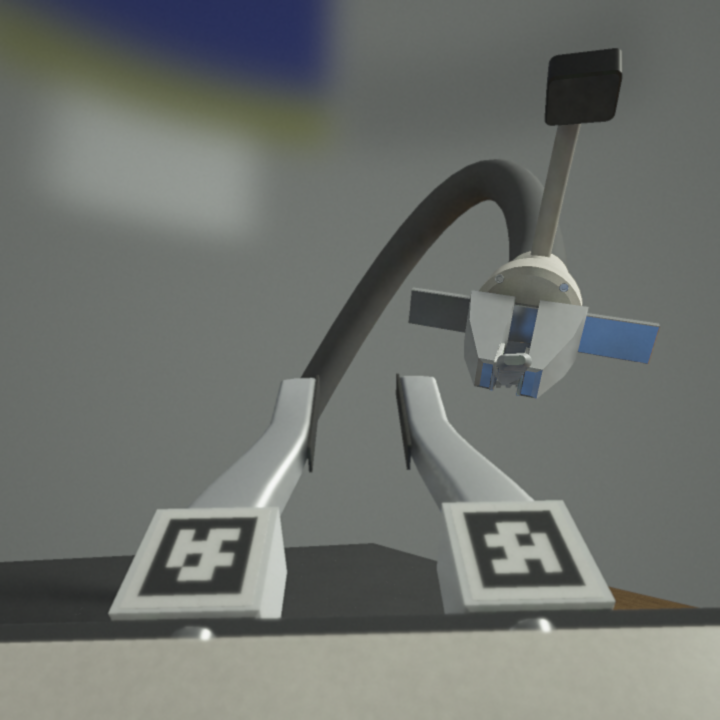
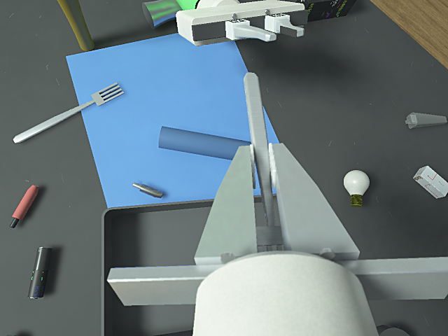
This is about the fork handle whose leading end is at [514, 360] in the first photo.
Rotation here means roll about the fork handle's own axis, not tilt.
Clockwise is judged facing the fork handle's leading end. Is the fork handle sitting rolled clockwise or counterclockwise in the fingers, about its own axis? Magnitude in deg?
Counterclockwise, 14 deg
